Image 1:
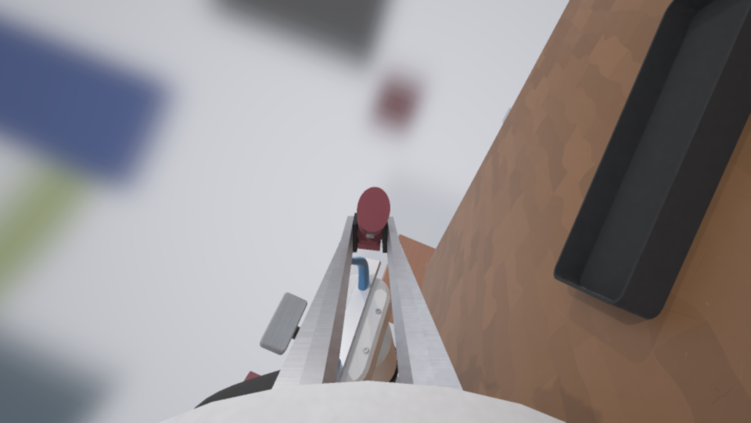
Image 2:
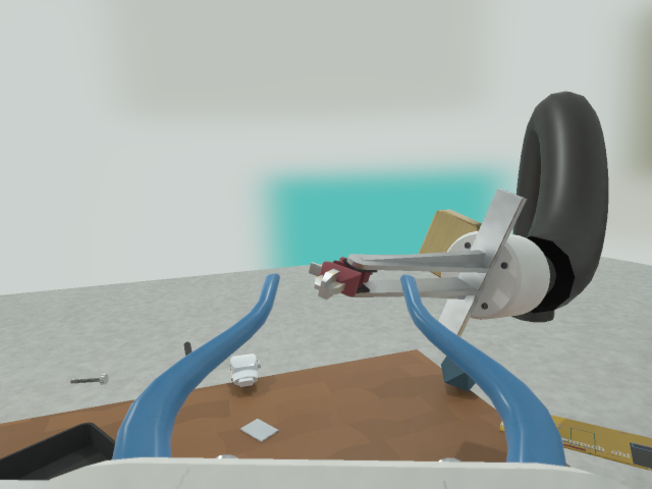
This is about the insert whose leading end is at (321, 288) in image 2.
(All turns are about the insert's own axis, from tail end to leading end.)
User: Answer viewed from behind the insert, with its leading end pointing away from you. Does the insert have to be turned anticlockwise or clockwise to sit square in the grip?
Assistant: Anticlockwise

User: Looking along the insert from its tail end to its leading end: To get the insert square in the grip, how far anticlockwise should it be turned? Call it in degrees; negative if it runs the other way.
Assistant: 5

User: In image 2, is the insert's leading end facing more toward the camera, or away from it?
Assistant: Toward
